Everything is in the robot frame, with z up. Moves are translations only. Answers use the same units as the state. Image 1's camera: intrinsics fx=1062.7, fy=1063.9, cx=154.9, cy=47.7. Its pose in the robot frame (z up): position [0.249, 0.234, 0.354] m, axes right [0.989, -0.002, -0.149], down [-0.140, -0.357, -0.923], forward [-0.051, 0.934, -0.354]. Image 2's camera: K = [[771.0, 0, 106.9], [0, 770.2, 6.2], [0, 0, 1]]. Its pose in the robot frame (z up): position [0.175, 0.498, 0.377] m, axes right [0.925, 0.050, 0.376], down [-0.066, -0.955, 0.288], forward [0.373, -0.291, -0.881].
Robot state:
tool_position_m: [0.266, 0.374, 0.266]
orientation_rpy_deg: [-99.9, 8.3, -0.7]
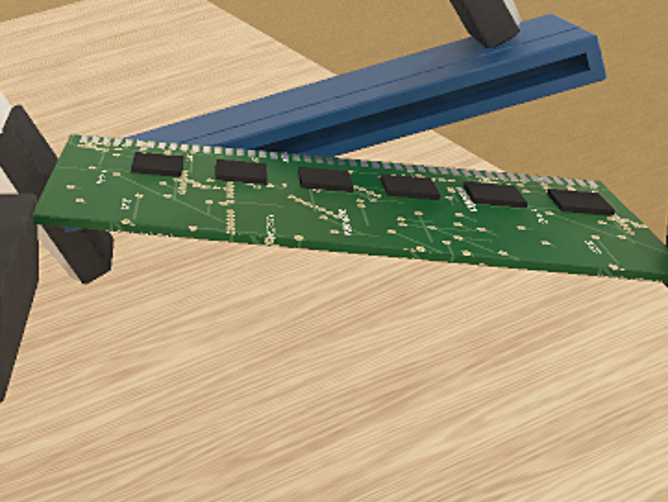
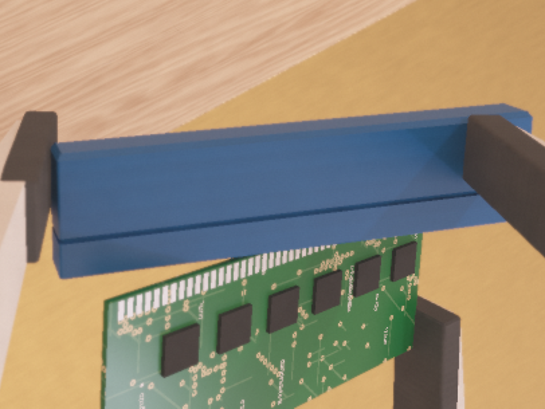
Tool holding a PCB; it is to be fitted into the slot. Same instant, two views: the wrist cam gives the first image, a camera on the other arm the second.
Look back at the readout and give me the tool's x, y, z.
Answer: [0.266, 0.374, 0.266]

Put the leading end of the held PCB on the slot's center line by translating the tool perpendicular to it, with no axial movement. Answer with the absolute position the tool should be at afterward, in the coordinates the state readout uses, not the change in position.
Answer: [0.266, 0.375, 0.270]

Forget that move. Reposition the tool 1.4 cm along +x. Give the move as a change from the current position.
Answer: [0.014, 0.000, 0.000]
